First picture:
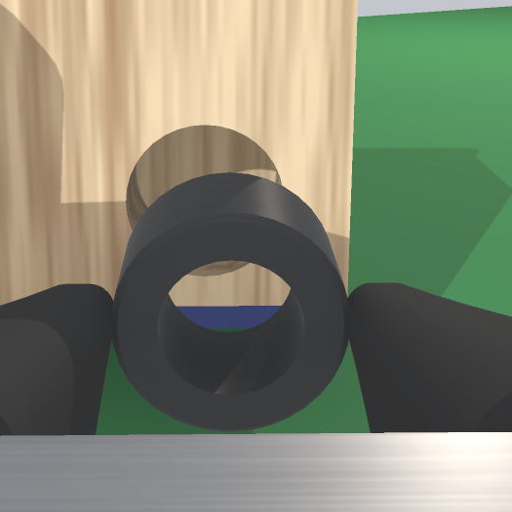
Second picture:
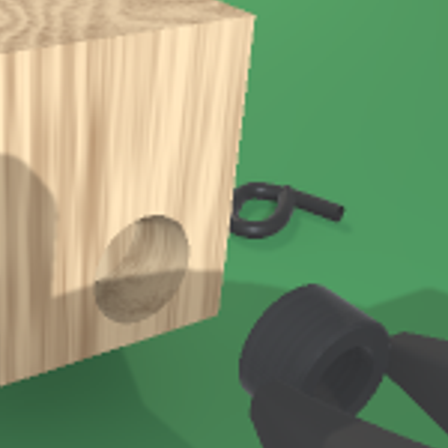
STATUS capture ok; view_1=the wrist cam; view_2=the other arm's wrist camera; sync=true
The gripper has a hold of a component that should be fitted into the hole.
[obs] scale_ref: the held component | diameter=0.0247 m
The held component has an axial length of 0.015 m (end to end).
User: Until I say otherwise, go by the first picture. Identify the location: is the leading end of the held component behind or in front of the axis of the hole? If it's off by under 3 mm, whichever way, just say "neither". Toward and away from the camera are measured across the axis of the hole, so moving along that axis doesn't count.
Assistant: In front
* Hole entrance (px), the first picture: (205, 202)
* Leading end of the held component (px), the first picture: (228, 273)
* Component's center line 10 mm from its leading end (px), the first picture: (230, 309)
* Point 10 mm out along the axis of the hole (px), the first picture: (204, 220)
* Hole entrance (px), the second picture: (142, 270)
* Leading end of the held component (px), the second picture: (288, 342)
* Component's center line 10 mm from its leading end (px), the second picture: (325, 369)
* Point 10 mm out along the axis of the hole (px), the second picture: (170, 290)
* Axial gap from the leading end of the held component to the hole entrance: 42.8 mm
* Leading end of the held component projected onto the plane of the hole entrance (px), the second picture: (155, 251)
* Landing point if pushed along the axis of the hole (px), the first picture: (224, 179)

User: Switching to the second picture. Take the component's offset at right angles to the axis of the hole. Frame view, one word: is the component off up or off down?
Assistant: up

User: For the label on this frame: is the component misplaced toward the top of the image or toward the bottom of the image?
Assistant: Top
